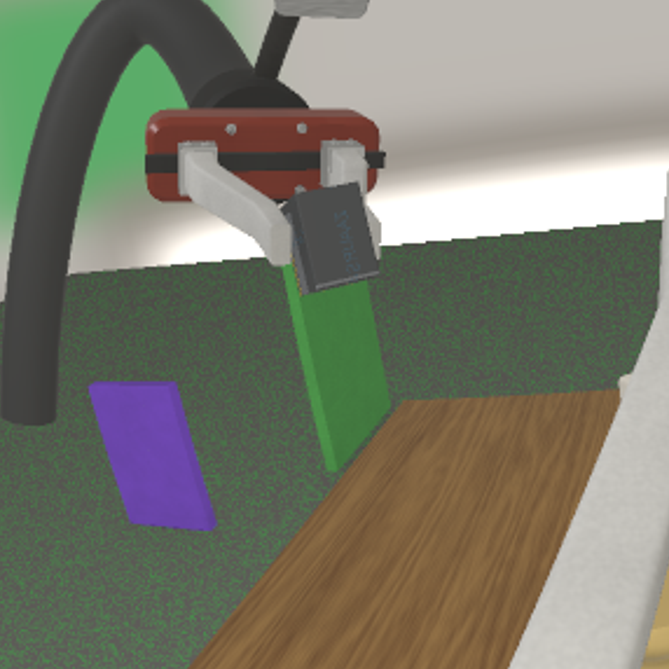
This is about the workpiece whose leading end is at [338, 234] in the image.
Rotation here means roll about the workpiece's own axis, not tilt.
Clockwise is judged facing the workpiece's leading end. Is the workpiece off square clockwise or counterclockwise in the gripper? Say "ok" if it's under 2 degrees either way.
counterclockwise
